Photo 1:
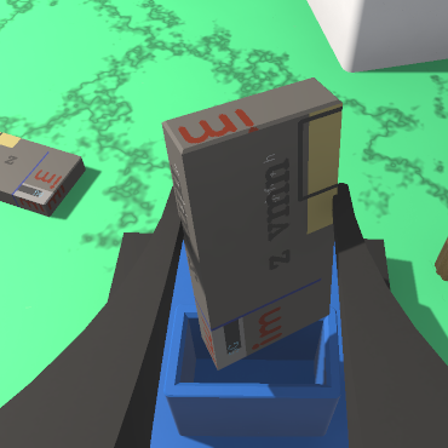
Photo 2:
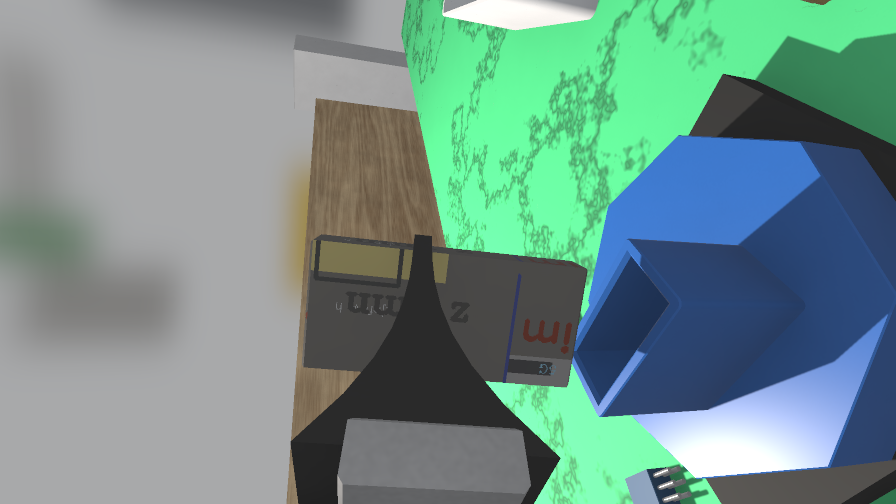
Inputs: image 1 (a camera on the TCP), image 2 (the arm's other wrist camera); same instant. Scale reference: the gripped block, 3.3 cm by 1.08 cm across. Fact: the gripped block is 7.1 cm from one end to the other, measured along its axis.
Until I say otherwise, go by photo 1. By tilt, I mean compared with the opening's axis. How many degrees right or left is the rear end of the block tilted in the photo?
4° left.
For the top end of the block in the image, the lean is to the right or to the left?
left
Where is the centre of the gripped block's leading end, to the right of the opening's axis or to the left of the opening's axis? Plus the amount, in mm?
right, 3 mm
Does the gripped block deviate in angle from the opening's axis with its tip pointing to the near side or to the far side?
near side
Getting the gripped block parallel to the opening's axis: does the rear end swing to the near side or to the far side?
near side
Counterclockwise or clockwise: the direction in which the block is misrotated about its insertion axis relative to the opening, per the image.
counterclockwise
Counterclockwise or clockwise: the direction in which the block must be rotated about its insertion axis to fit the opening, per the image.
clockwise
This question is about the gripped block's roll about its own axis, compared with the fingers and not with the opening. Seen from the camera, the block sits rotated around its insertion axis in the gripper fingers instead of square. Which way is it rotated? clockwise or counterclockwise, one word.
counterclockwise
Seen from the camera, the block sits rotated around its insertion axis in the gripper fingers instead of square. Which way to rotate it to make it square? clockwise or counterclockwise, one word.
clockwise
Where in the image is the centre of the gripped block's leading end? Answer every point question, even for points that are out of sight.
(266, 326)
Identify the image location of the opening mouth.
(255, 348)
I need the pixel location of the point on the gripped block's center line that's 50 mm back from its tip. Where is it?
(259, 190)
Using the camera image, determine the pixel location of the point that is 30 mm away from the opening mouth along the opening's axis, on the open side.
(256, 301)
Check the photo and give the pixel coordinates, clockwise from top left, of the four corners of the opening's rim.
(187, 316), (324, 318), (327, 382), (179, 381)
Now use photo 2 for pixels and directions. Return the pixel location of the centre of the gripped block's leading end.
(571, 323)
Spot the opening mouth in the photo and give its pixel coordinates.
(612, 330)
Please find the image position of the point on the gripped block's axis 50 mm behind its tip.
(390, 306)
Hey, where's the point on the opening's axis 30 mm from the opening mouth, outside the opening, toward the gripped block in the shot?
(517, 331)
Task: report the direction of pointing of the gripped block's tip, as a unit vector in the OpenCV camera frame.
[0.99, 0.10, 0.10]
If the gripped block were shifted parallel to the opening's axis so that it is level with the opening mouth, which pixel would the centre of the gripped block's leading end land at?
(616, 323)
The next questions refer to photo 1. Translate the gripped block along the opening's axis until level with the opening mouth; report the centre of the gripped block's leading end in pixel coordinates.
(265, 347)
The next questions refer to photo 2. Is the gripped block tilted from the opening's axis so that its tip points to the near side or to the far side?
near side
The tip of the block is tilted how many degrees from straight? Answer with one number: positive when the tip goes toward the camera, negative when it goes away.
+10°
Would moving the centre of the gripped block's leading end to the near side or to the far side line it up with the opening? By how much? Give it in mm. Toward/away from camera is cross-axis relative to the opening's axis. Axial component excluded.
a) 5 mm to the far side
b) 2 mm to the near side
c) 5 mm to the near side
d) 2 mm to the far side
d
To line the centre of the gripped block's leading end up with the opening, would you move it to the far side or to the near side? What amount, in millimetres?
far side, 2 mm
